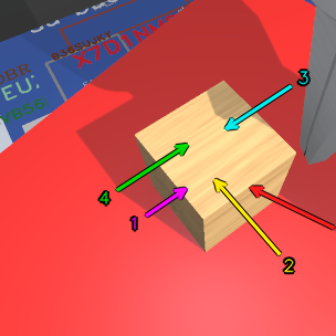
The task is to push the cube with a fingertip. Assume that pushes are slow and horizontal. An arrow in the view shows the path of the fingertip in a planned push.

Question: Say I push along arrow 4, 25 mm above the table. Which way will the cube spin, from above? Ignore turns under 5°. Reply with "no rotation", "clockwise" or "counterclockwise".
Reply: clockwise
